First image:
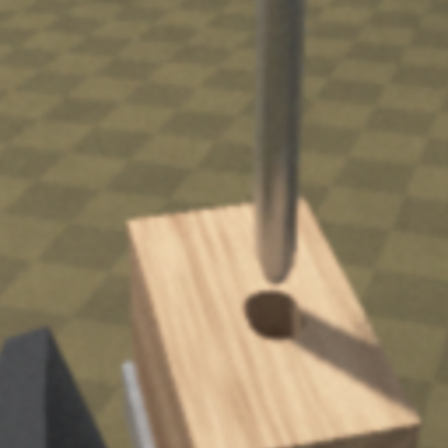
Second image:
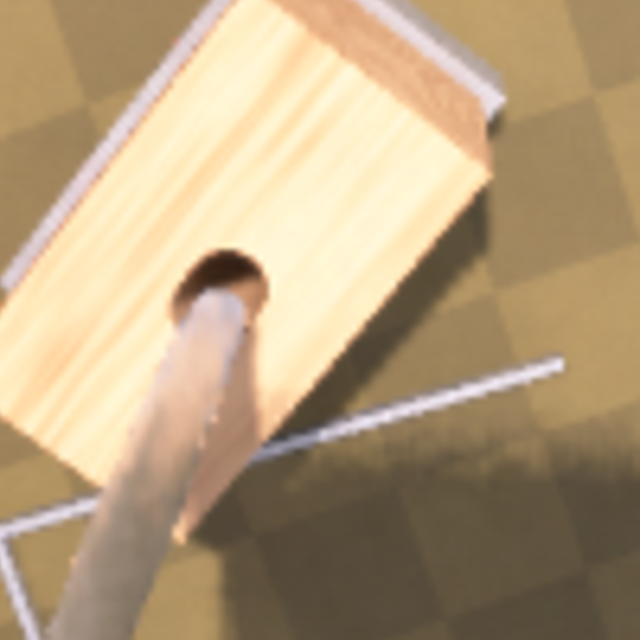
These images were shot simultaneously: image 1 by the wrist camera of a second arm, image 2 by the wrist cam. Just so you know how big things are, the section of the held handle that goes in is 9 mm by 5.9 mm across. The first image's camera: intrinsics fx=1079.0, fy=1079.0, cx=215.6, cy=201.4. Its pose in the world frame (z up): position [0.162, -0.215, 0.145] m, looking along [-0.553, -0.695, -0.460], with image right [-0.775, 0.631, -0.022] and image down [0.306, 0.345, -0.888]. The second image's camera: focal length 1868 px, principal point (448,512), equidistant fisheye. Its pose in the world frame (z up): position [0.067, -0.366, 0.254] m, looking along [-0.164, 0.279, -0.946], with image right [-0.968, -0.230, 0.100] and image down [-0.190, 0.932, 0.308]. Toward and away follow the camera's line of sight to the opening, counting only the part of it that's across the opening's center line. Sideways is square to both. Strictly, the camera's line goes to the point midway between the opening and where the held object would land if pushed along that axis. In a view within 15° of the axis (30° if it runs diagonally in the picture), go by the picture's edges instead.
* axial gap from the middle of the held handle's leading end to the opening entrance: 7.9 mm
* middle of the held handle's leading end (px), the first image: (274,274)
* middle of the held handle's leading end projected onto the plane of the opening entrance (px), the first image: (271,311)
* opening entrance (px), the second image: (218,299)

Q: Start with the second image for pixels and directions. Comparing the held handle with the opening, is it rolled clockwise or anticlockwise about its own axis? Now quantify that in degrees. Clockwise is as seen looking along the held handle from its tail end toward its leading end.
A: 0°
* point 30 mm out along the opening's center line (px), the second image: (185,397)
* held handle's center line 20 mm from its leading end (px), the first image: (276,169)
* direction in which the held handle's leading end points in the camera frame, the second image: [0.00, -0.39, 0.92]
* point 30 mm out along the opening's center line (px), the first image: (283,161)

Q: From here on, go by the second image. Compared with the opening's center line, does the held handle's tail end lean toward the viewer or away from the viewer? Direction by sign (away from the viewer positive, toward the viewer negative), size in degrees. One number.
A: -1

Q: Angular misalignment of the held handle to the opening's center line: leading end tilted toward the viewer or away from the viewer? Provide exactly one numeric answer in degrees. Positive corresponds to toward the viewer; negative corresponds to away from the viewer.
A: -1
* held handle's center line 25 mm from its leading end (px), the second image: (183,393)

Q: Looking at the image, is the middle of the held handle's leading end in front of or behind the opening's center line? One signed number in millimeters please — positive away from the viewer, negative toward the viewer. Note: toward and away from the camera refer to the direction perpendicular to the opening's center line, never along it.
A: -0.8

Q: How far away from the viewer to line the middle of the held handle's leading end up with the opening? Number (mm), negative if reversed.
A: 0.8
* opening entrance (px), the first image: (273,314)
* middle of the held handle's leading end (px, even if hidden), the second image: (214,316)
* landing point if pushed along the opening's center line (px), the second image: (222,293)

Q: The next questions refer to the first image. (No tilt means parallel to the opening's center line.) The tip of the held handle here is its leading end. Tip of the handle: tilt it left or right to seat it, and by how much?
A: Left by 2°

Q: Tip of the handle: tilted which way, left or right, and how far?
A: 2° to the right
